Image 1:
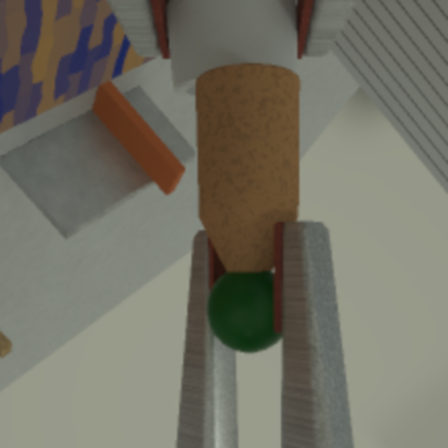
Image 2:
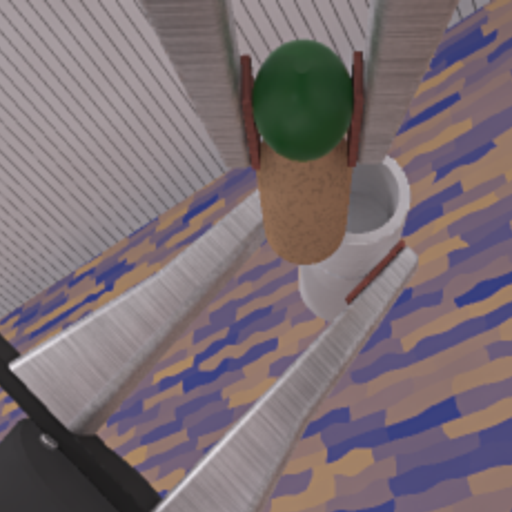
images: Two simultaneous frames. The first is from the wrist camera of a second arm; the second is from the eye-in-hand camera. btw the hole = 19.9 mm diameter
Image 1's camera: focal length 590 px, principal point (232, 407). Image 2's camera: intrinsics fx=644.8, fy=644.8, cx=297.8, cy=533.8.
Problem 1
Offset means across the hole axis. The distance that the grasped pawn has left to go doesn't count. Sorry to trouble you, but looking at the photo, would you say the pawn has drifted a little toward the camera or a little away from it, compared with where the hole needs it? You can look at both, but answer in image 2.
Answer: toward
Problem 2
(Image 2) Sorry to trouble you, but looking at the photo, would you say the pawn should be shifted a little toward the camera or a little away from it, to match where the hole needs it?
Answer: away
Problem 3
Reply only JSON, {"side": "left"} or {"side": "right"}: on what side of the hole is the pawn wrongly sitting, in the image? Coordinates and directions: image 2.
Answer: {"side": "left"}
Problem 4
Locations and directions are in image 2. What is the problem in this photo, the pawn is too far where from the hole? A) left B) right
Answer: A
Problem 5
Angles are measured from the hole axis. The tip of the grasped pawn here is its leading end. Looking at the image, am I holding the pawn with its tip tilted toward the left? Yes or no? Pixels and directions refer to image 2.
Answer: No
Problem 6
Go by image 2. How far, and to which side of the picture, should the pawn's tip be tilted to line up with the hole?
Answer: 2° to the left
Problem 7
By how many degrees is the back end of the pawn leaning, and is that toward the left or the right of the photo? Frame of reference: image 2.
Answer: 2°, toward the left.
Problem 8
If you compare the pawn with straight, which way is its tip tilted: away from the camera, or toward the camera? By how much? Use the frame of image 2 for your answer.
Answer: Away from the camera, 7 degrees
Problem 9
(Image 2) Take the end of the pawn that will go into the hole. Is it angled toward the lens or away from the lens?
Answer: Away from the lens
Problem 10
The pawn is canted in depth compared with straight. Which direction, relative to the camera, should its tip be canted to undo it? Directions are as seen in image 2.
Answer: Toward the camera
